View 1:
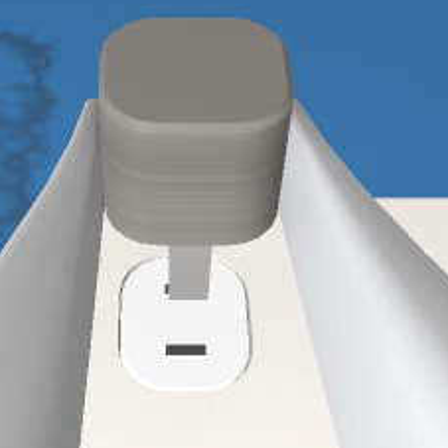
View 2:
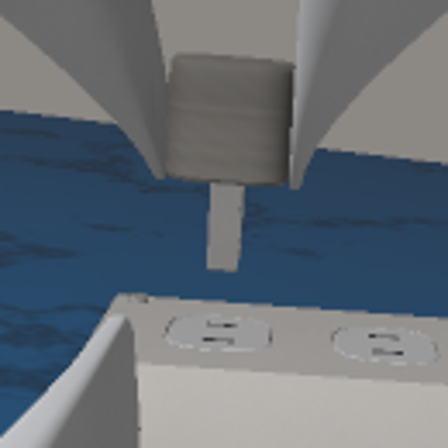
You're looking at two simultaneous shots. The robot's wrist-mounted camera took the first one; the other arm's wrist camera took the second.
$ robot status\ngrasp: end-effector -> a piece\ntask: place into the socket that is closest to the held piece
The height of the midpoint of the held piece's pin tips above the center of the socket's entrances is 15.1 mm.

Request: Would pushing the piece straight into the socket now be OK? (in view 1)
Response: Yes. It's lined up and straight, so slide it straight in.
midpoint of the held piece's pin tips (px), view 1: (187,265)
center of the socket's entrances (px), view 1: (184,318)
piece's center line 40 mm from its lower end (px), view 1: (195,81)
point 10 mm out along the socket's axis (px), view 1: (186,284)
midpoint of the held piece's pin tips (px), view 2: (223,264)
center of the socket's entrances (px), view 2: (219,332)
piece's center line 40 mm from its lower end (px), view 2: (234,71)
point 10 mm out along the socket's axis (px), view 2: (222,287)
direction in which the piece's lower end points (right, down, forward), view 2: [-0.08, 0.95, 0.31]
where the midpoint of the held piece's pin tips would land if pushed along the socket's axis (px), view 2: (220,332)
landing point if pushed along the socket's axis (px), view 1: (184,318)
